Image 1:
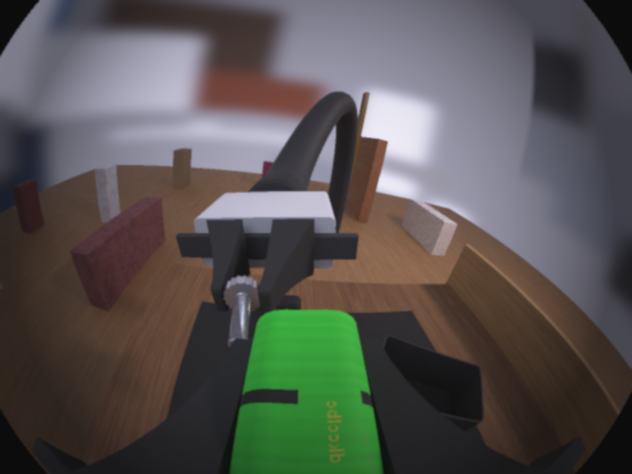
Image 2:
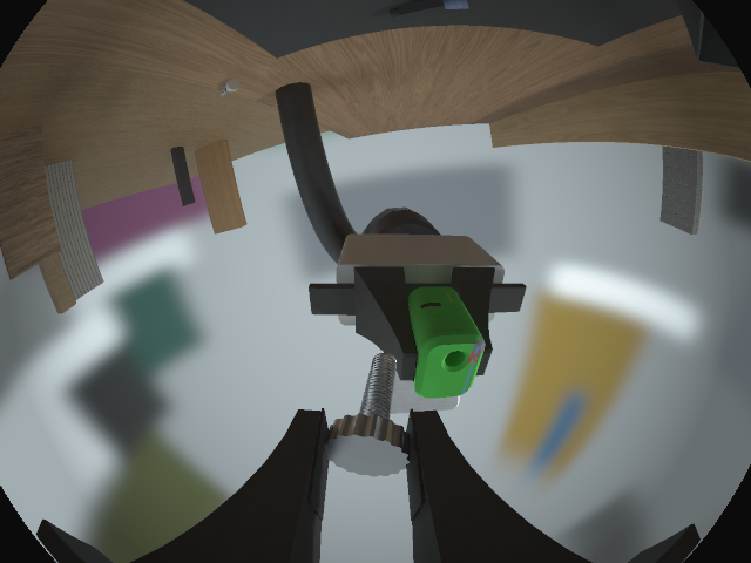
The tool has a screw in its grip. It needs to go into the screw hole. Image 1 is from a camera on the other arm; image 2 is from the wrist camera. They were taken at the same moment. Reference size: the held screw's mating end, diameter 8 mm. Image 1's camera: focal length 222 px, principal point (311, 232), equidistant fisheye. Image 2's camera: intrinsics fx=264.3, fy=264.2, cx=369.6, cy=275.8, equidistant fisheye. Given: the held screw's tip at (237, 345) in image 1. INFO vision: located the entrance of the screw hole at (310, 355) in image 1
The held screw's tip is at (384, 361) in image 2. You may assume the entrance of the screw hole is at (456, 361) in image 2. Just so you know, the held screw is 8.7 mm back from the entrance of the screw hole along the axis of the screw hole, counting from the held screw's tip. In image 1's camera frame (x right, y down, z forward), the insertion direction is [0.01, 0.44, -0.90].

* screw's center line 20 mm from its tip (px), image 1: (241, 311)
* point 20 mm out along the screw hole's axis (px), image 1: (309, 311)
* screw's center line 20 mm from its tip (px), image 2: (375, 409)
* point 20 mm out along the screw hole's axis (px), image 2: (470, 402)
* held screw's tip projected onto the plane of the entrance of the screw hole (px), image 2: (383, 344)
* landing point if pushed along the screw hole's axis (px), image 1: (232, 364)
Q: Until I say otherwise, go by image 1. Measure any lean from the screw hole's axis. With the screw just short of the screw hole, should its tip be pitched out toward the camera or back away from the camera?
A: Back away from the camera
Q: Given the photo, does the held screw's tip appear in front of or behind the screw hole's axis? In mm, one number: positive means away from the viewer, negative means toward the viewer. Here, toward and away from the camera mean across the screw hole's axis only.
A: 14.6
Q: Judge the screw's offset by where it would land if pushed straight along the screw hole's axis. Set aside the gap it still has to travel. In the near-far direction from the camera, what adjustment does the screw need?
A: Move it nearer the camera.
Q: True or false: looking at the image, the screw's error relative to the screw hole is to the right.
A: False
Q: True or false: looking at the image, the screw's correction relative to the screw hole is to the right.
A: True
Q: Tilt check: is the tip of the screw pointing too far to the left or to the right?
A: right
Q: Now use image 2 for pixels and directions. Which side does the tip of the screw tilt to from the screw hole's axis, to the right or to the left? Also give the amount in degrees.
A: 7.9 degrees right
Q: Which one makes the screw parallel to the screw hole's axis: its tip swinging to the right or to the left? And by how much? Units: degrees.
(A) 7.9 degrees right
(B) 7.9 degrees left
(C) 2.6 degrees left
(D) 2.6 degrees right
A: B
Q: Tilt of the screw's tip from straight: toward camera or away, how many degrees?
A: Away, 5.6°
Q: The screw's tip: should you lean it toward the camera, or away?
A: toward
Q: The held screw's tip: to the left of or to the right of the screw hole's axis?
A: left
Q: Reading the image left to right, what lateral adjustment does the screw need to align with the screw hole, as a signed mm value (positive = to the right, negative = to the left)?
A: +23.8 mm
